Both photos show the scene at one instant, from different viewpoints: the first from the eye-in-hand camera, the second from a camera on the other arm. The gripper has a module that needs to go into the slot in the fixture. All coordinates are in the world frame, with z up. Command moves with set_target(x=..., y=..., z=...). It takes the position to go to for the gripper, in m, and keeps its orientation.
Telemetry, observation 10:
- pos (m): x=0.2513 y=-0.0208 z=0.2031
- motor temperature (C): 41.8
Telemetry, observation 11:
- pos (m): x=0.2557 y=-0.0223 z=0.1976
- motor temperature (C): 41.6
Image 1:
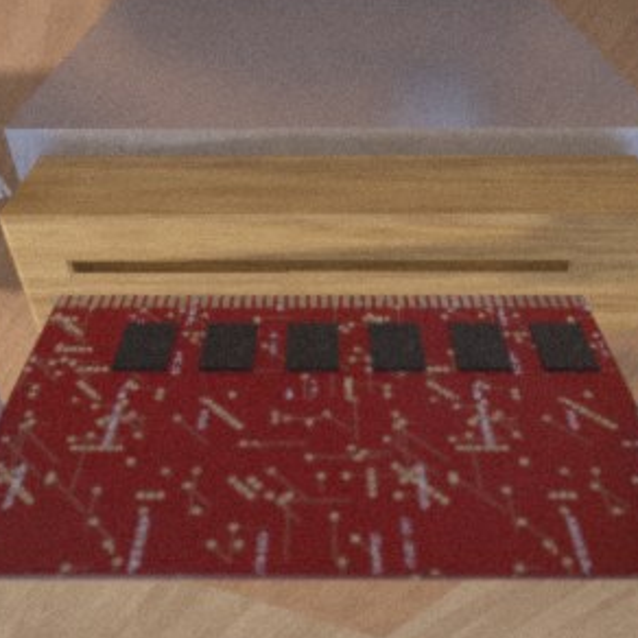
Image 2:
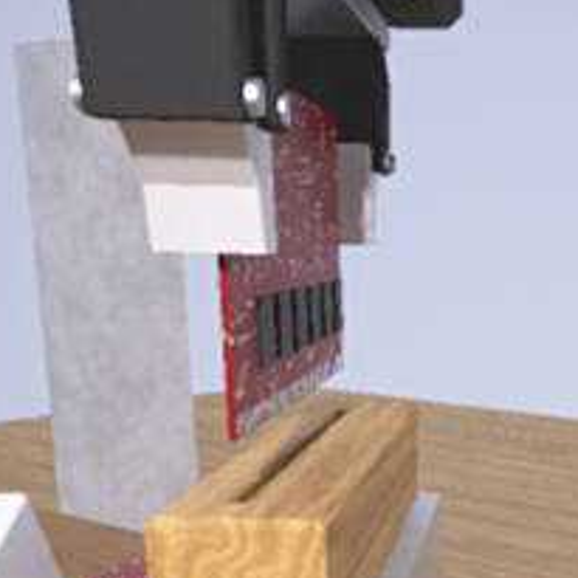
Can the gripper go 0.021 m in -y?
set_target(x=0.2557, y=-0.0433, z=0.1976)
